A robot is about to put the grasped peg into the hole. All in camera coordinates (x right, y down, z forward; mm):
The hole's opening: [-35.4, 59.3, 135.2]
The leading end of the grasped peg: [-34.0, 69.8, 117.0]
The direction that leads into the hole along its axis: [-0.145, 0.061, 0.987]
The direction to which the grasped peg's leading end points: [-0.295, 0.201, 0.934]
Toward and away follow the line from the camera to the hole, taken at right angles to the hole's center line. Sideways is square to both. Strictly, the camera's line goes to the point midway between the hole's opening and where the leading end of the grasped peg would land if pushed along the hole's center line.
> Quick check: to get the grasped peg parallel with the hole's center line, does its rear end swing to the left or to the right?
left

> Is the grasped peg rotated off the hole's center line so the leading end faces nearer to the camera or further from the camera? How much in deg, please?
10 degrees further

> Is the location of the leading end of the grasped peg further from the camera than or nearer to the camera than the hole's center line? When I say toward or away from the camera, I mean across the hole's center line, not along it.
further
